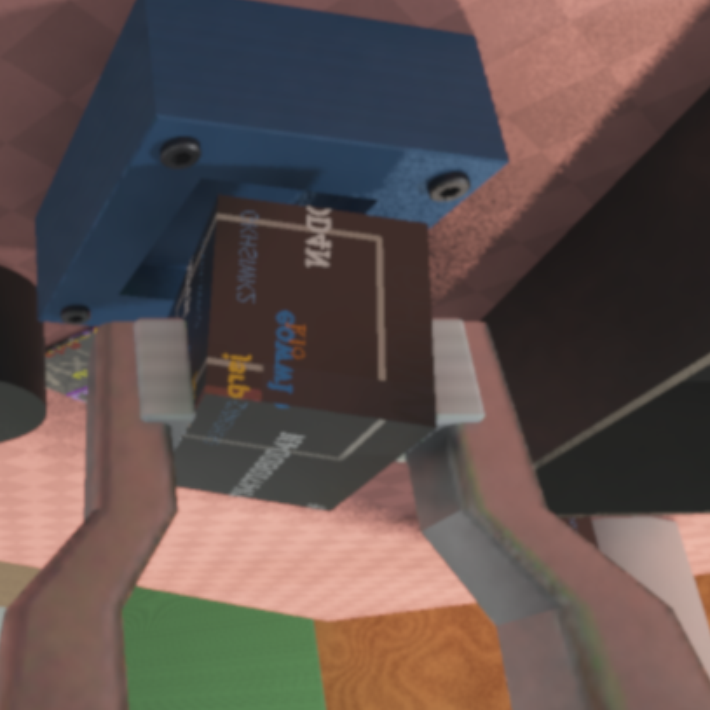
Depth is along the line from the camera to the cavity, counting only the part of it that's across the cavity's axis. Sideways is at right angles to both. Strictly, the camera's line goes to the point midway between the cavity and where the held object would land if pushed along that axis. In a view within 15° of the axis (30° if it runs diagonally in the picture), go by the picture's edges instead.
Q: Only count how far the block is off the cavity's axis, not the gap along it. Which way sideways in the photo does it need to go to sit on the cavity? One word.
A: left
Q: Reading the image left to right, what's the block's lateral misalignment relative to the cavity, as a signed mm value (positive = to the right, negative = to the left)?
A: +5.9 mm
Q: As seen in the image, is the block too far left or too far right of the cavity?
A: Too far right
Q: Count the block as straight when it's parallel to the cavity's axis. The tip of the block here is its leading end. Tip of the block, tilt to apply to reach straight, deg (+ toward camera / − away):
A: 5°
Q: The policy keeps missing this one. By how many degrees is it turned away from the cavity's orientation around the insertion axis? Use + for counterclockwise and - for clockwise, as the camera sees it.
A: 11°
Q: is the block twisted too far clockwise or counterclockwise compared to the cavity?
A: counterclockwise
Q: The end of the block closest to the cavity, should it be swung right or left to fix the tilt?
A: It should be swung left.
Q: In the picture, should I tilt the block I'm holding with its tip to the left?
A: Yes
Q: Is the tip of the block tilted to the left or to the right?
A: The tip is tilted to the right.
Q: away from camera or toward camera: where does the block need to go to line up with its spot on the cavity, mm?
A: away from camera, 6.5 mm
